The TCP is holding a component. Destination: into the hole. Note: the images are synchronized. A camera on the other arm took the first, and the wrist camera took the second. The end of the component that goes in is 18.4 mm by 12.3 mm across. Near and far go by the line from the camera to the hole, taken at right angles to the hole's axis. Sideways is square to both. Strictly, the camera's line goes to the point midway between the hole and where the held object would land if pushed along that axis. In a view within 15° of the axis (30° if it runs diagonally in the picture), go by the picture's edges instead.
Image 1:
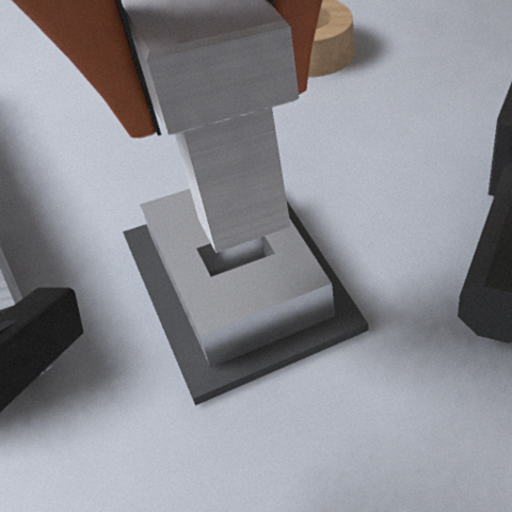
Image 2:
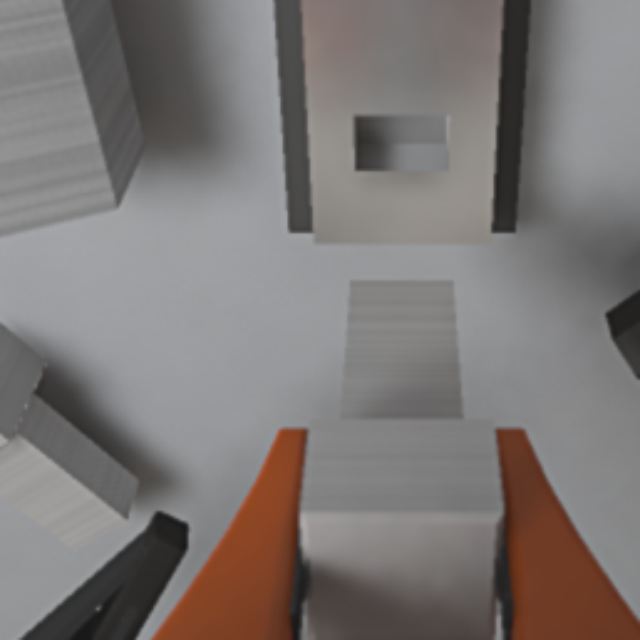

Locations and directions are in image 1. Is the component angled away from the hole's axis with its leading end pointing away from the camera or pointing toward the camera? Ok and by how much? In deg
0°
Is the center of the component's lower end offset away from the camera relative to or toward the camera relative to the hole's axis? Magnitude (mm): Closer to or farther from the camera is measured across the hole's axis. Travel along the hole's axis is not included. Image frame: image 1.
toward, 18.5 mm
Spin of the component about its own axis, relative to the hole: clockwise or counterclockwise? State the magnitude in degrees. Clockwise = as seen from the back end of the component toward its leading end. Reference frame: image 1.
0°
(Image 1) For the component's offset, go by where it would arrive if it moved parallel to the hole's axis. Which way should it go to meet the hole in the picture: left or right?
Left
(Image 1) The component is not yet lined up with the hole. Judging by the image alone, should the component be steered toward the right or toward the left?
Toward the left
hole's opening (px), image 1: (235,250)
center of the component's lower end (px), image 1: (244,223)
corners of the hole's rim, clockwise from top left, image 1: (196,248), (259,226), (275,253), (210,277)
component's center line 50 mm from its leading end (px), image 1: (203,34)
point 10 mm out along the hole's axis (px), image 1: (229,225)
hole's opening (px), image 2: (401,143)
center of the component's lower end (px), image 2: (401,308)
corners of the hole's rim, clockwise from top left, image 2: (353,115), (449,115), (448,171), (354,171)
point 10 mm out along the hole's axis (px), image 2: (401,170)
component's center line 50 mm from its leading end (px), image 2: (401,546)
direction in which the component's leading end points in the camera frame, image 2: [0.00, -0.47, 0.88]
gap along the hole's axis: 26.6 mm
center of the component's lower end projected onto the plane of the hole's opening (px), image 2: (401,223)
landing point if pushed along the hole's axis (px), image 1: (260,295)
